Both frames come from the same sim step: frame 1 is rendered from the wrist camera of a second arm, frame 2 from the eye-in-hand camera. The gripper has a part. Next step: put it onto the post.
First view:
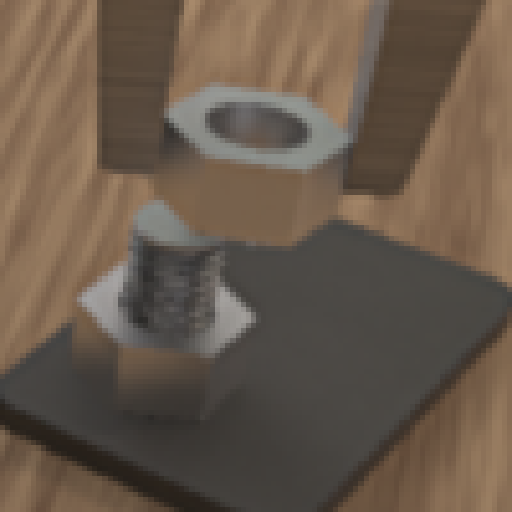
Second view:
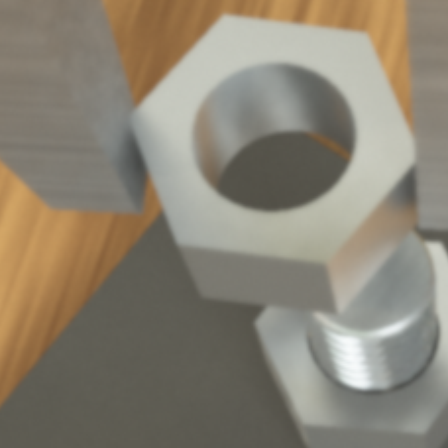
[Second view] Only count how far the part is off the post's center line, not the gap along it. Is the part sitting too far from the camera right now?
Yes
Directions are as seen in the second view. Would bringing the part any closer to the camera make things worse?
No
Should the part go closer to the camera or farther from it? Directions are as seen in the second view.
Closer
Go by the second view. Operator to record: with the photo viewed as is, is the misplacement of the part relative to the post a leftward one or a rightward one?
Leftward
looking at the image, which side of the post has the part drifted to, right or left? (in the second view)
left
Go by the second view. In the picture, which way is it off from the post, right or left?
left
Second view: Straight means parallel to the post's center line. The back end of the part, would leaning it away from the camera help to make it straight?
Yes
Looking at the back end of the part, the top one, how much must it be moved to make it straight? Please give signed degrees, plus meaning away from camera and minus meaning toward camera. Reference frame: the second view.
+2°
